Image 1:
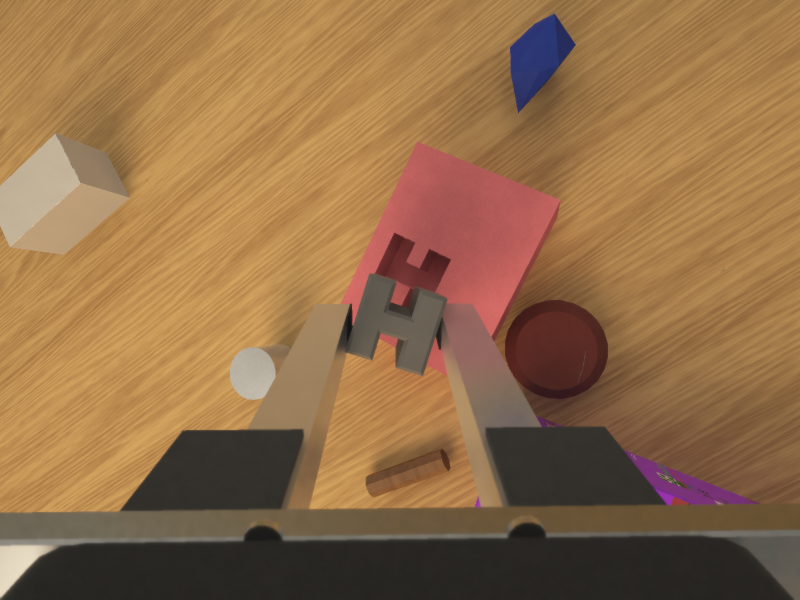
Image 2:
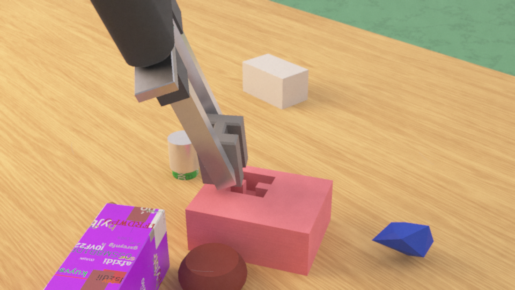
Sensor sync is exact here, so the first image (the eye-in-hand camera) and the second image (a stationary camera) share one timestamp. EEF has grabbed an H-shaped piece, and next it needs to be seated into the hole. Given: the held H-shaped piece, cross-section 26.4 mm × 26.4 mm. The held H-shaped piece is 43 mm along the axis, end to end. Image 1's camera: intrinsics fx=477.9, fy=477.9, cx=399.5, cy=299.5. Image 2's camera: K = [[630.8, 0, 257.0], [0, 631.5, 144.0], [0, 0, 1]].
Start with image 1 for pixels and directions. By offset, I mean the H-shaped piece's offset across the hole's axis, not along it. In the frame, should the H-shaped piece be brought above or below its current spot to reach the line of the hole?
Above
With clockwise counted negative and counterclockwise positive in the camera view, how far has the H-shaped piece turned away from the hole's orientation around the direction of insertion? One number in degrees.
+9°
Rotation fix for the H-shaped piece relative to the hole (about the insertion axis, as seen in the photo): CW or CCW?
CW
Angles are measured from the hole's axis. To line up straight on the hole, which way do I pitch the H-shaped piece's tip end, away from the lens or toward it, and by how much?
Toward the lens, 17°
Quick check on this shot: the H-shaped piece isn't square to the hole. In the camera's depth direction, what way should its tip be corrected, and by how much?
Toward the camera, 17°
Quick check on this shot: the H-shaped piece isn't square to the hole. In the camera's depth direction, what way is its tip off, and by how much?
Away from the camera, 17°
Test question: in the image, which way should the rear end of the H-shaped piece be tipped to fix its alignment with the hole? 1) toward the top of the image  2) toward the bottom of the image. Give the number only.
1
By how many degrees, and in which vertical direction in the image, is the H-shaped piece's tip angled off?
3° up
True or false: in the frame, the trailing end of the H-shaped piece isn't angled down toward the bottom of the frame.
False
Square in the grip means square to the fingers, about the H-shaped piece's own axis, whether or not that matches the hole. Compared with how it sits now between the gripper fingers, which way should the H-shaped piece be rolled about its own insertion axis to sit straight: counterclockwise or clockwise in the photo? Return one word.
counterclockwise
